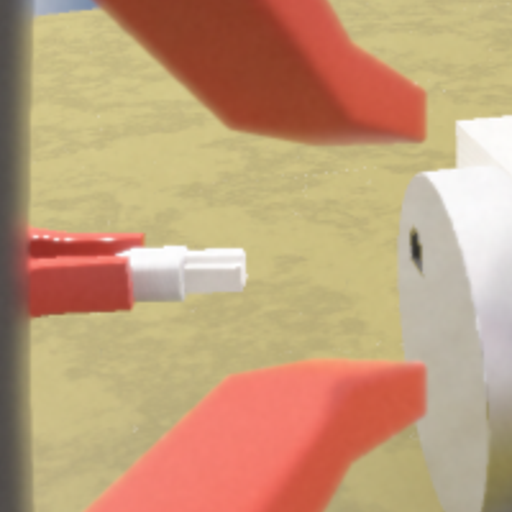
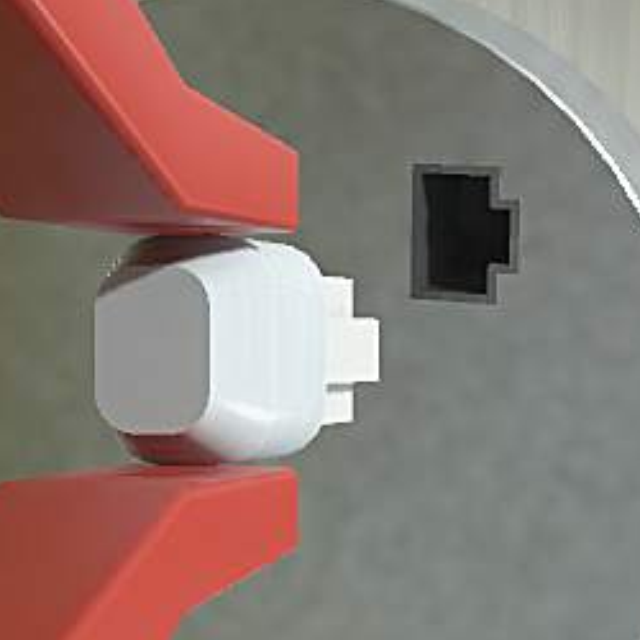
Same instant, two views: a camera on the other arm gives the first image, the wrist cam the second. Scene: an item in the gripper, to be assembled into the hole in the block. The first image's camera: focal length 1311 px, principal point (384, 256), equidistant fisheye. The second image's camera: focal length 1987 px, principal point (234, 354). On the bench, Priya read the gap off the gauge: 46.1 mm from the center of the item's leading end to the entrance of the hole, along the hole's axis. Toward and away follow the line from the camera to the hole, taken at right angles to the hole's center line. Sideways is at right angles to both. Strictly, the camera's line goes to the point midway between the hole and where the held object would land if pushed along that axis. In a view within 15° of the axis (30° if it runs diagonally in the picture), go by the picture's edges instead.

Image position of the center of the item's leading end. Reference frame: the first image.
(244, 272)

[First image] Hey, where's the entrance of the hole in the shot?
(416, 252)

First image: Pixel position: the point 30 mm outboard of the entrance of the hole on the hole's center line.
(304, 265)

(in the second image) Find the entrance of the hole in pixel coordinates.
(454, 233)

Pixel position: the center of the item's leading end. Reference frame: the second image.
(315, 350)

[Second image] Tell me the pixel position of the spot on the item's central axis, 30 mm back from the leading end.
(179, 349)

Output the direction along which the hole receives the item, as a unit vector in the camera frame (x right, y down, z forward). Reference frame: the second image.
[0.38, -0.19, 0.91]

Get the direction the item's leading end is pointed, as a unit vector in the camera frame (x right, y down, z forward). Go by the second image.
[0.35, 0.00, 0.94]

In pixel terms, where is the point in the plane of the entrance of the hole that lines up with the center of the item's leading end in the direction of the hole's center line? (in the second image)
(466, 266)

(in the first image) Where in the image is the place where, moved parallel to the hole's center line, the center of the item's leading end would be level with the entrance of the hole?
(419, 251)

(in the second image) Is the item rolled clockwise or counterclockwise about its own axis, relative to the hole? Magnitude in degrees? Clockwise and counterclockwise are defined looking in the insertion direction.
counterclockwise, 4°

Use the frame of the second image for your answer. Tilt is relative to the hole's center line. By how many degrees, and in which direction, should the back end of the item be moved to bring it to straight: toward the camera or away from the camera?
7°, away from the camera

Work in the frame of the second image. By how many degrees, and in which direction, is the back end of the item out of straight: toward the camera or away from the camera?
7°, toward the camera

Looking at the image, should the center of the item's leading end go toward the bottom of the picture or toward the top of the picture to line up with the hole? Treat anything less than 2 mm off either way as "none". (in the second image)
up

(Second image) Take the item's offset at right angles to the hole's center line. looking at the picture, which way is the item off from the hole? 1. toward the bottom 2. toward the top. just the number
1

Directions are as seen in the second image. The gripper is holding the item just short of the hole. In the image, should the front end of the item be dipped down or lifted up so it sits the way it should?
up

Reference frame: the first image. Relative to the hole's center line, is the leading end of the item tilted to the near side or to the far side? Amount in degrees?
near side, 10°
